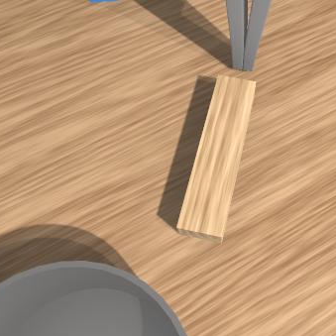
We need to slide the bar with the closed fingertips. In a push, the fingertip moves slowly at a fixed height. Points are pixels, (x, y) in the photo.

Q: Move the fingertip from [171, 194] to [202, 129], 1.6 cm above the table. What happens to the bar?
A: It slides along with almost no turn.
